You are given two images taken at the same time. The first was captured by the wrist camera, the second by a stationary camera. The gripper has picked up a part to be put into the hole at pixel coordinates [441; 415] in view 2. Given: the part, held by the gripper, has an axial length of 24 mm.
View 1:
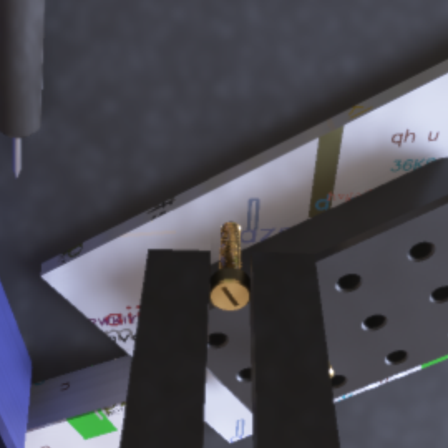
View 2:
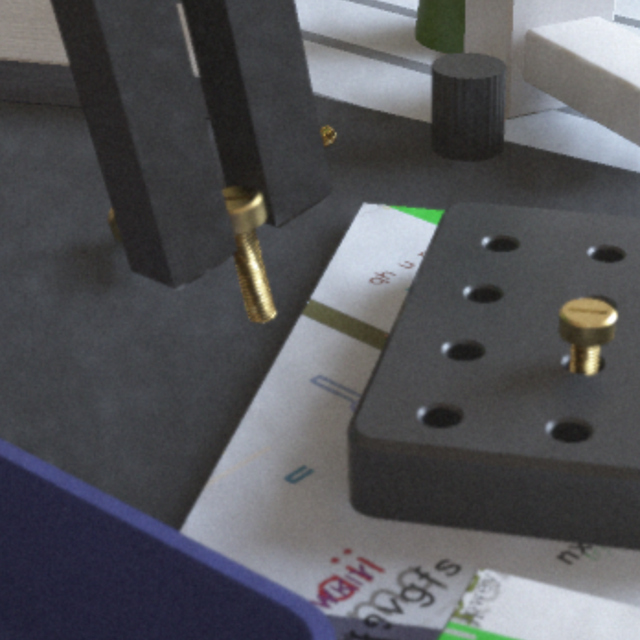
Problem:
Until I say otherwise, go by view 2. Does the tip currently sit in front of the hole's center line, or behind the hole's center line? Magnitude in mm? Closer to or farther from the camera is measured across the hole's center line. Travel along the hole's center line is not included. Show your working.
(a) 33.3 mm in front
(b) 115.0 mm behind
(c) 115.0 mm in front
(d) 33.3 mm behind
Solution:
View 2: tip at (262, 316), hole at (441, 415)
View 1: tip at (230, 229), hole at (216, 340)
Let g be the gap along the axis, d the offset away from view 2's camera, and s the offset to the right in view 2
s ≈ -29.8 mm
In view 2 it looks 17.5 mm out along the axis: 0.84 g + 0.55 d + 0.04 s = 17.5
In view 1 it looks -26.6 mm out along the axis: 0.79 g - 0.38 d + 0.48 s = -26.6
Solving: g = 0.5 mm, d = 33.3 mm
So: d

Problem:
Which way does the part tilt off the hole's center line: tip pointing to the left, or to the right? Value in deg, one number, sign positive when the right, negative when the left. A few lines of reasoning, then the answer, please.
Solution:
Tip at (262, 316)
20 mm back along its center line: (238, 218)
If it were straight, that would be at (255, 214)
The difference has a component of 16.8 px to the left
At about 5.9 px/mm, that's 16.8 / 5.9 = 2.8 mm
Its rear end leans asin(2.8 / 20) = 8° that way, so its tip points to the right
So: 8

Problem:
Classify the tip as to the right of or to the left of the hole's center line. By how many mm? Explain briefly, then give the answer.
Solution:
Tip at (262, 316), hole at (441, 415)
Gap along the axis ≈ 0.5 mm
Pushed straight in, it lands at (262, 318)
Its miss has a component of 175.3 px to the left
Scale that way ≈ 5.89 px/mm
Offset = 175.3 / 5.89 = 29.8 mm
So: 29.8 mm left

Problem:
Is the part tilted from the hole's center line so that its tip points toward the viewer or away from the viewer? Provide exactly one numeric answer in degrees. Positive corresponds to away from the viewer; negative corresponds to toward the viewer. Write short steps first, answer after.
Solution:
If it were straight, the part would be seen about 61° from end-on
It's seen about 59° from end-on
Its rear end leans 61 - 59 = 2° toward the viewer, so its tip points away from the viewer
So: 2
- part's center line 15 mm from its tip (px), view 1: (230, 269)
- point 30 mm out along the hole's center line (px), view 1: (228, 431)
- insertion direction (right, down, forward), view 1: [-0.11, -0.69, 0.72]
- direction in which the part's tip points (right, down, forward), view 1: [0.02, -0.64, 0.77]
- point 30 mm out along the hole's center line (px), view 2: (442, 249)
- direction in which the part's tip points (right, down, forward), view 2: [0.11, 0.80, 0.59]
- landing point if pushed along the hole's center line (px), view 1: (230, 227)
